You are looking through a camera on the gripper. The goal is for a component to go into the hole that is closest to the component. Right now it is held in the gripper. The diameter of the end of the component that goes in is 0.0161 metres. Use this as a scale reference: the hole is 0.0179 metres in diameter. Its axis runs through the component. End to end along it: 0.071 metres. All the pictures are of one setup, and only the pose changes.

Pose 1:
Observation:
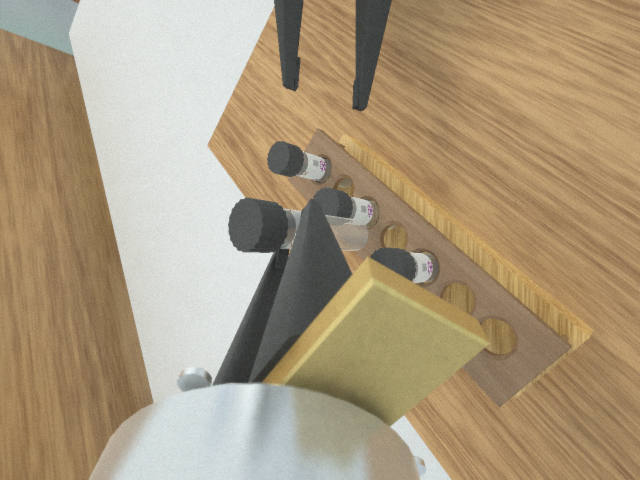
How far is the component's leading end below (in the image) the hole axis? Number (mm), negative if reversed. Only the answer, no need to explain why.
0.0

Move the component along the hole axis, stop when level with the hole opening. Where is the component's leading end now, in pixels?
[391, 238]

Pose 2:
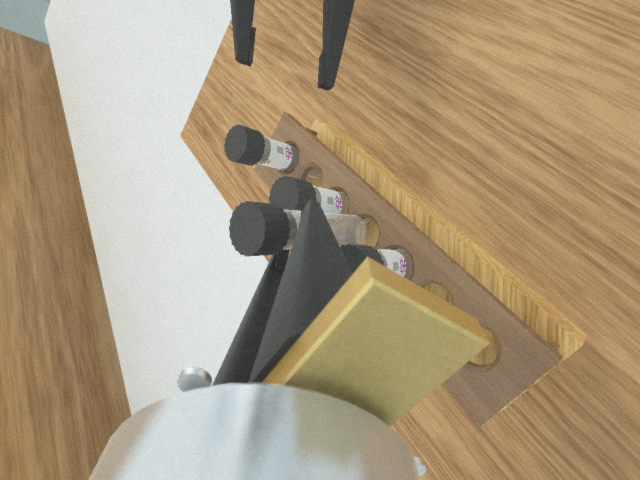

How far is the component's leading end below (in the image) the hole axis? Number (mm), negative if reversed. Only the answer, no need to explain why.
-1.3

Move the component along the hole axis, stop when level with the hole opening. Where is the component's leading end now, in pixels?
[359, 231]

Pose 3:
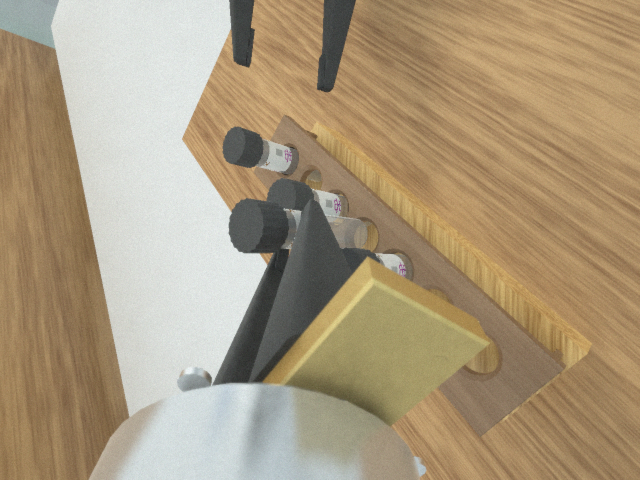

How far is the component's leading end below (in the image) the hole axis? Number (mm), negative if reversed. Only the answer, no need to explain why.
-1.4

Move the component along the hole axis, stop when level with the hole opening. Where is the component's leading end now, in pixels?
[358, 234]

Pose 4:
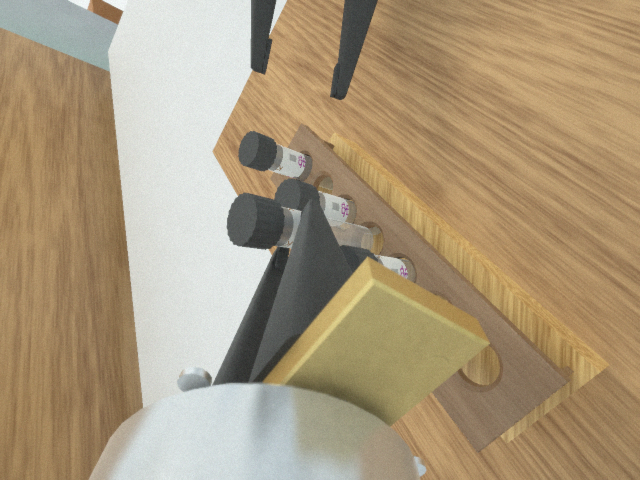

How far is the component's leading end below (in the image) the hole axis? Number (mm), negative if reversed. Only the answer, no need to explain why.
+0.7

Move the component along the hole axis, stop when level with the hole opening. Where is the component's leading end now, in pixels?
[366, 243]

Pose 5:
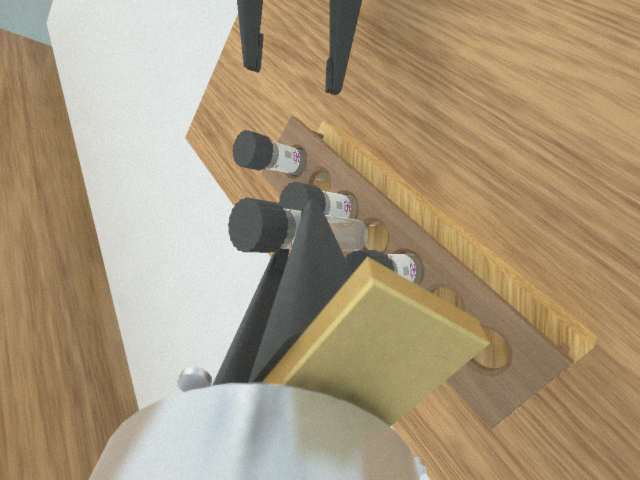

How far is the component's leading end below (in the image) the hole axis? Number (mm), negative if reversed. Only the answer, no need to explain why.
-0.9

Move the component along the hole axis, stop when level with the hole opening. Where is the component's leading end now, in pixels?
[366, 235]

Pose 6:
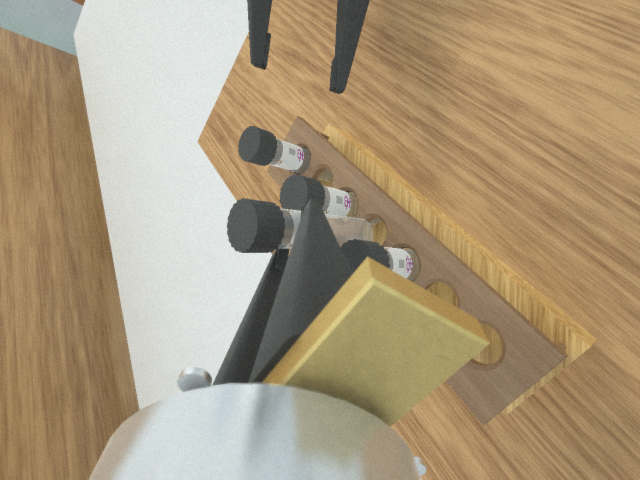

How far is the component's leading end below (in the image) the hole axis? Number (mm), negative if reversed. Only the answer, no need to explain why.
+1.3

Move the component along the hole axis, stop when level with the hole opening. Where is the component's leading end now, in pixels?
[373, 236]
